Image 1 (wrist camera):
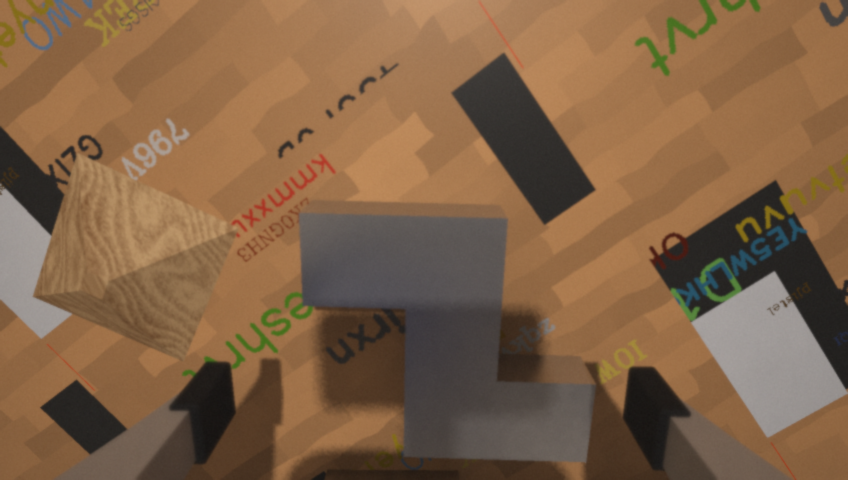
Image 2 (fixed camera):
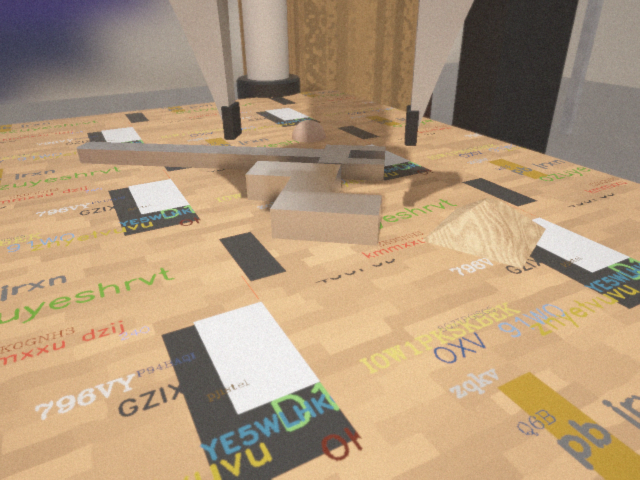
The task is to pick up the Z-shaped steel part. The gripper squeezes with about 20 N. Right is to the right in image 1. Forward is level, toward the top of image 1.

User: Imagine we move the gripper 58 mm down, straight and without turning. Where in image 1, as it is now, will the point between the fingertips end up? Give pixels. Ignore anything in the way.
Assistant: (429, 301)

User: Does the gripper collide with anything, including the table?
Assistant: Yes
